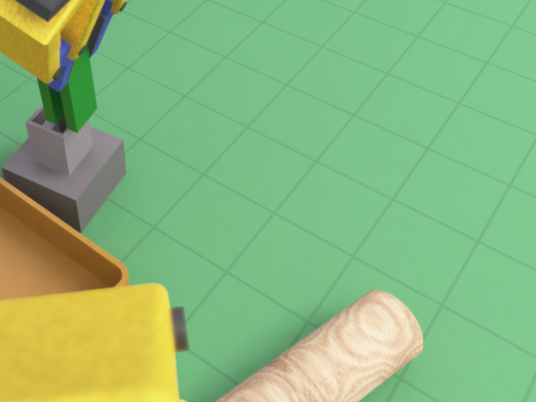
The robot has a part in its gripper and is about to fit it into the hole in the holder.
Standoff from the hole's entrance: 0.006 m
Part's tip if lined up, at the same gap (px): (55, 105)
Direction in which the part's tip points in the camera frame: [0.07, 0.69, 0.72]
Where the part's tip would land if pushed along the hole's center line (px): (73, 124)
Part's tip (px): (72, 115)
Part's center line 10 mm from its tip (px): (69, 99)
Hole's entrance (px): (56, 114)
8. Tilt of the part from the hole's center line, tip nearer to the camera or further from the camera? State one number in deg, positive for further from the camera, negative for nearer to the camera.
2
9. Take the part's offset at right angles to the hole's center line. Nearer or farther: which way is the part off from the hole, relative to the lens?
Nearer
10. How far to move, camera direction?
8 mm away from the camera.
